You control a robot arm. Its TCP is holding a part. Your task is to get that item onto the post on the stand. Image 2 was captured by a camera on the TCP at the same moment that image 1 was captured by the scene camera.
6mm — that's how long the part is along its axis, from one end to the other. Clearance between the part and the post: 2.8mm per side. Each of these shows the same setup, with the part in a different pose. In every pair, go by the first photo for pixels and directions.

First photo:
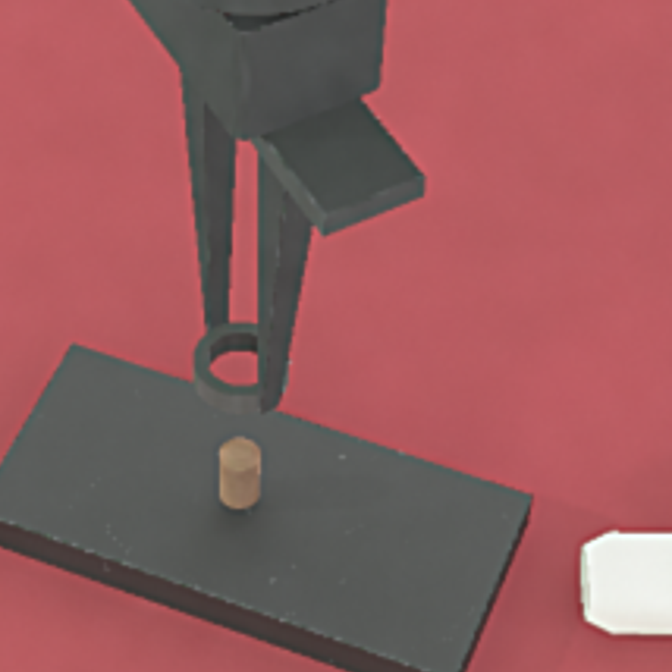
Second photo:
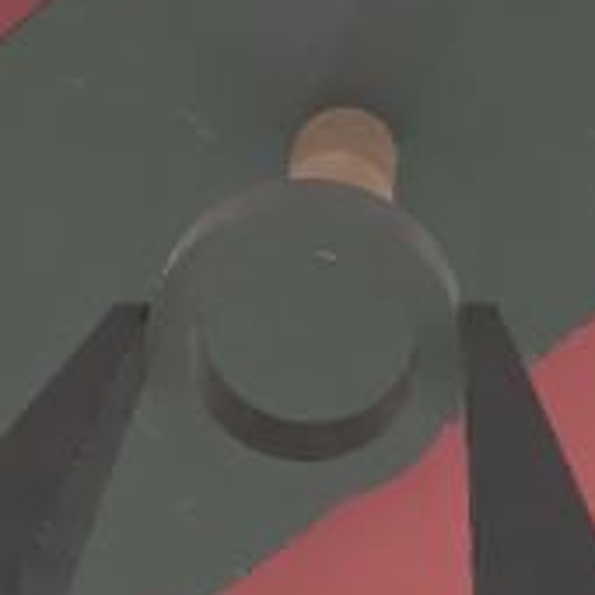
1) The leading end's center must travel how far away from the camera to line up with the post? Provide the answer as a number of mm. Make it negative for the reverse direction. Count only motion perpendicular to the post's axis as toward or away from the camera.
-0.5

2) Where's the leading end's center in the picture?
(240, 377)

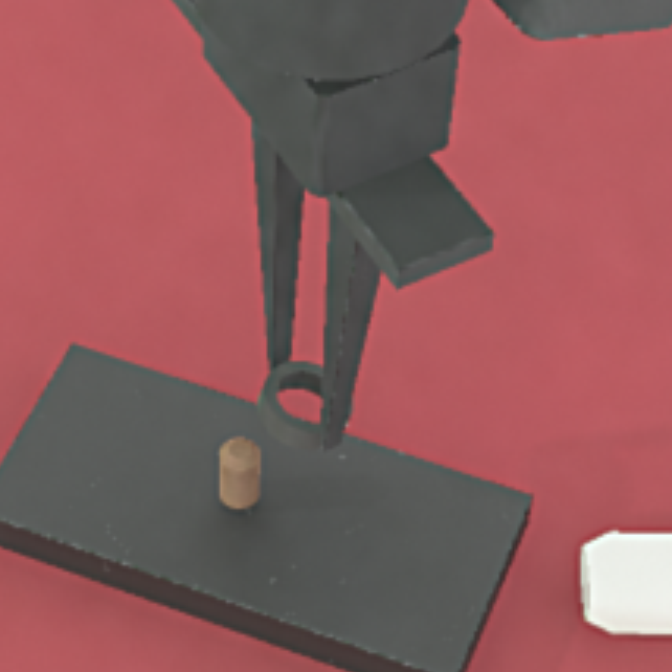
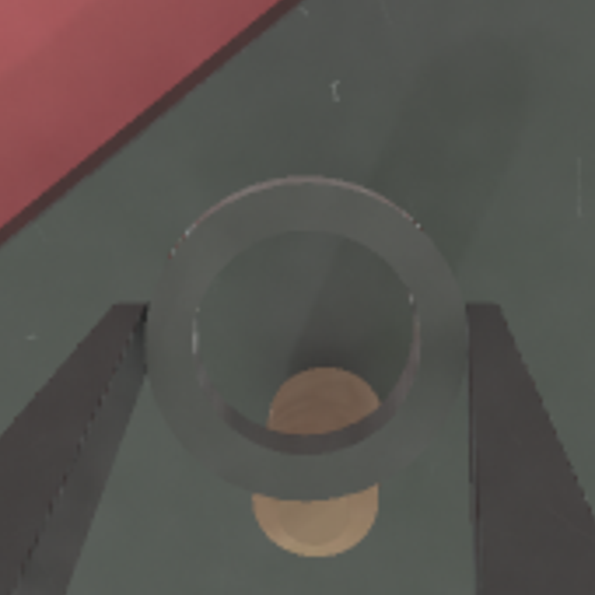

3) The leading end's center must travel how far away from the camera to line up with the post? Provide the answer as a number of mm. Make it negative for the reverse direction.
-8.2

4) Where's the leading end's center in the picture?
(301, 414)

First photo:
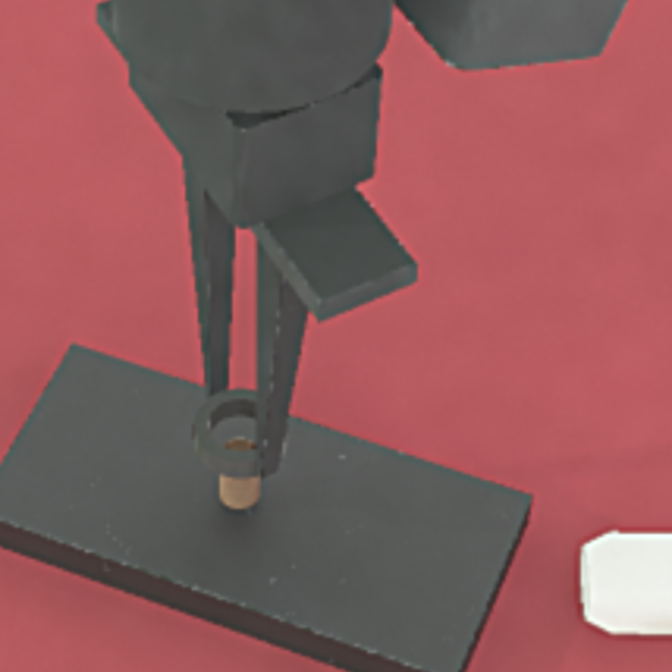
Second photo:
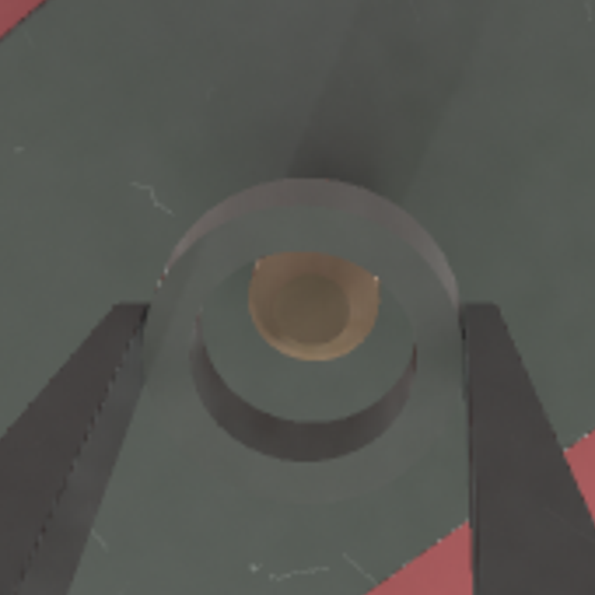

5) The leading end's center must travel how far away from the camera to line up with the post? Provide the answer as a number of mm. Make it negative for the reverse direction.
0.0

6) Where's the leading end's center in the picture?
(240, 442)
